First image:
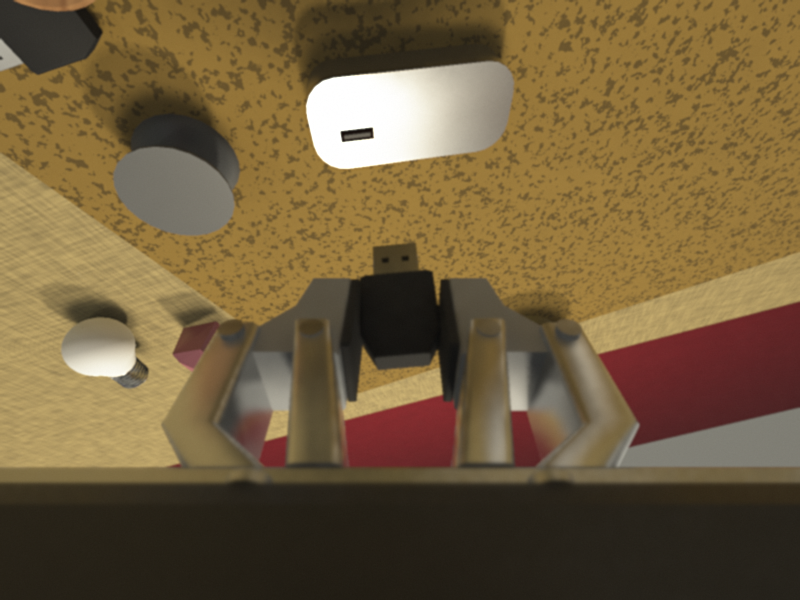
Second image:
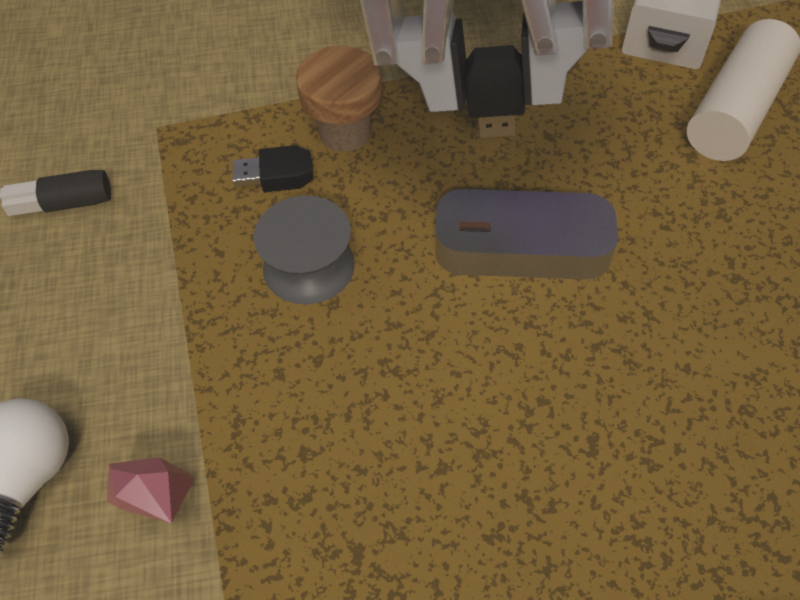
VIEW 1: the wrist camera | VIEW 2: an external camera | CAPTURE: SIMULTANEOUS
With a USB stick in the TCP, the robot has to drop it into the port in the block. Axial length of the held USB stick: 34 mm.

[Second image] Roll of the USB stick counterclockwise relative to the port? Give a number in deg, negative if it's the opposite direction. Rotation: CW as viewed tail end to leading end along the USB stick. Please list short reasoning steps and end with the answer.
Across its leading end, its midline runs from (479, 133) to (515, 130)
Matched to the port, that would run from (479, 132) to (515, 131)
So it's rolled about 2° counterclockwise
=> 2

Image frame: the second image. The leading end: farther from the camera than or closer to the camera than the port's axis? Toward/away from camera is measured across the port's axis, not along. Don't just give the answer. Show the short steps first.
The second image: leading end at (497, 132), port at (475, 226)
The first image: leading end at (394, 249), port at (357, 134)
Let g be the gap along the axis, d the offset away from the second image's camera, and s the offset to the right in the second image
s ≈ 4.9 mm
In the second image it looks 32.5 mm out along the axis: 0.62 g + 0.79 d - 0.01 s = 32.5
In the first image it looks 30.2 mm out along the axis: 0.48 g - 0.87 d + 0.09 s = 30.2
Solving: g = 56.4 mm, d = -3.1 mm
=> Closer

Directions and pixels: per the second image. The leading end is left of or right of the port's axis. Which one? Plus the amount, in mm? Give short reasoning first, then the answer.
Leading end at (497, 132), port at (475, 226)
Gap along the axis ≈ 56.5 mm
Pushed straight in, it lands at (486, 233)
Its miss has a component of 12.3 px right
Scale that way ≈ 2.52 px/mm
Offset = 12.3 / 2.52 = 4.9 mm
=> 4.9 mm right

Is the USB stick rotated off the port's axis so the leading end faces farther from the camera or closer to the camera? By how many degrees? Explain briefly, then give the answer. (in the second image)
If it were straight, the USB stick would be seen about 45° from end-on
It's seen about 43° from end-on
Its tail end leans 45 - 43 = 2° closer to the camera, so its leading end points farther from the camera
=> 2° farther

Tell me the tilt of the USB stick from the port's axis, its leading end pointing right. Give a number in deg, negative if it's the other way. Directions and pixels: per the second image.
6
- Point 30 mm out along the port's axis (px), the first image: (366, 184)
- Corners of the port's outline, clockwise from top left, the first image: (339, 130), (373, 126), (374, 139), (341, 143)
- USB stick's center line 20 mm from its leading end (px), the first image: (399, 308)
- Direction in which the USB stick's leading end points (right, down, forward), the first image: [-0.06, -0.81, 0.59]
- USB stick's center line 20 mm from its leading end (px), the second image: (495, 88)
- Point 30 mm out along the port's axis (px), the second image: (479, 176)
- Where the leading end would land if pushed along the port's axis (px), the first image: (371, 141)

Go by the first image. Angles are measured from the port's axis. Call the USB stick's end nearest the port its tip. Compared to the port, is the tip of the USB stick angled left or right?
Right.

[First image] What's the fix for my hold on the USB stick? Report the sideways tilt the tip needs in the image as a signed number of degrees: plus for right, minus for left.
-6°

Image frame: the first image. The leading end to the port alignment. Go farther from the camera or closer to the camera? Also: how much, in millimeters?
3.6 mm closer
